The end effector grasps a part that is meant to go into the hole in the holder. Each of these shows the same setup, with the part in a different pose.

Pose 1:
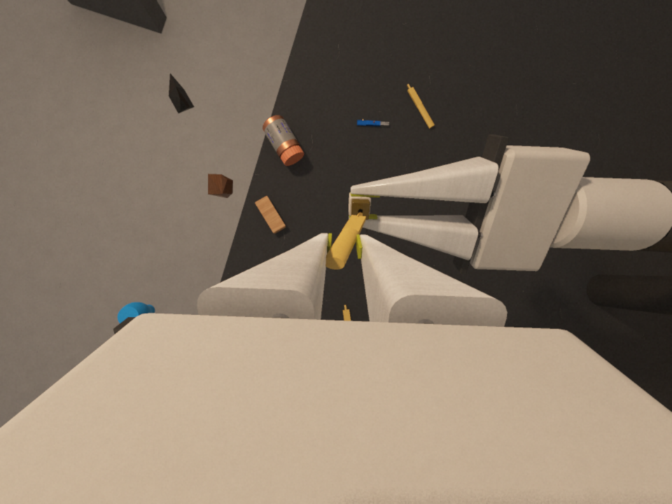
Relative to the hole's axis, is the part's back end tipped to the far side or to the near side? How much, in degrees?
Near side, 7 deg
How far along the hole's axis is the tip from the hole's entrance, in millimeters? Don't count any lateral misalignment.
4.6 mm

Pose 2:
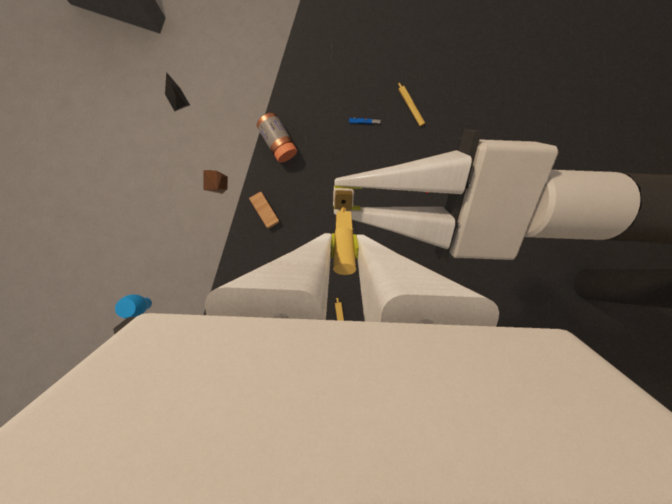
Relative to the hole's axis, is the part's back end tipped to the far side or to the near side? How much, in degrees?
0 deg
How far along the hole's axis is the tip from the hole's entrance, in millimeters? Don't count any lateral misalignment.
Unclear at this size: probably 1 to 25 mm. A closer look would settle it.
